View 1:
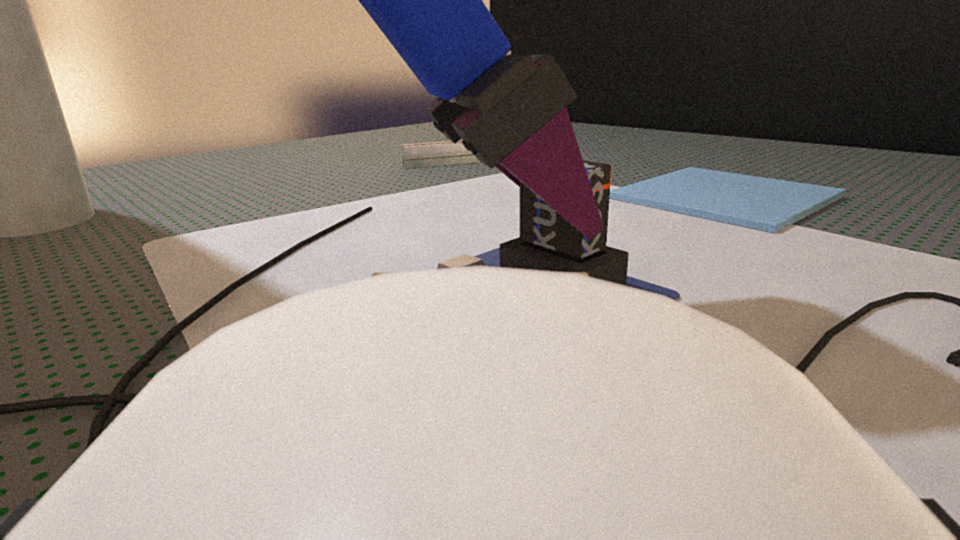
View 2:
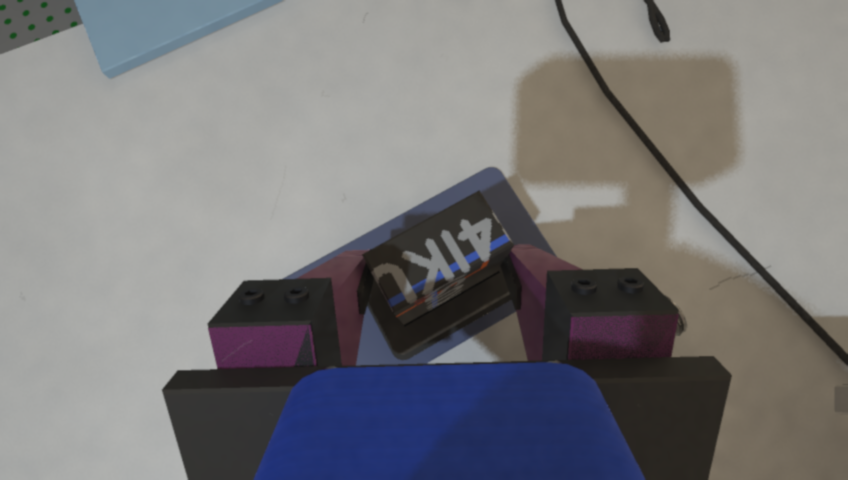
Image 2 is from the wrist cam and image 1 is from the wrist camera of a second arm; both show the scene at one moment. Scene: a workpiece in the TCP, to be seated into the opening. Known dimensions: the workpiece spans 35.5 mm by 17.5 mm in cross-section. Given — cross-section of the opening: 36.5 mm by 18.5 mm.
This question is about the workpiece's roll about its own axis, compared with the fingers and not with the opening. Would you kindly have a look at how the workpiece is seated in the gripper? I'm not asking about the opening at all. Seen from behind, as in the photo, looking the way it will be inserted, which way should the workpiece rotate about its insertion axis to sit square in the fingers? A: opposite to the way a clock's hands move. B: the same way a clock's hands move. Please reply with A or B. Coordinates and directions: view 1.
B

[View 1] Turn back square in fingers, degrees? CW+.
+28°
